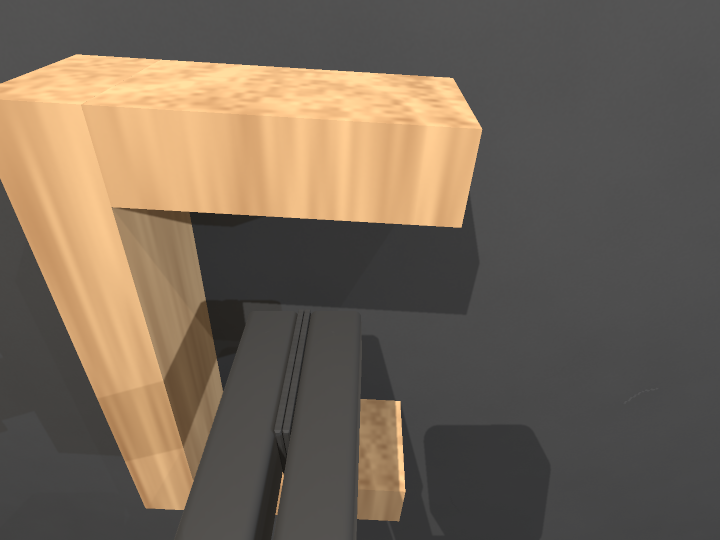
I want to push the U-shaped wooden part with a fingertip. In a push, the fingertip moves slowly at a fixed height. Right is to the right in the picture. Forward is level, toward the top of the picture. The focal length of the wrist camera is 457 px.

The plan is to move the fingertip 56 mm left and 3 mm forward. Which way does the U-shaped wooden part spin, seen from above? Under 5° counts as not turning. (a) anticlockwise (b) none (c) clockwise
b

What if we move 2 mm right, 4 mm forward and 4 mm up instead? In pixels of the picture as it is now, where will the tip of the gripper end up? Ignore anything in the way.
(313, 332)

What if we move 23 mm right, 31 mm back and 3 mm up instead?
(386, 414)
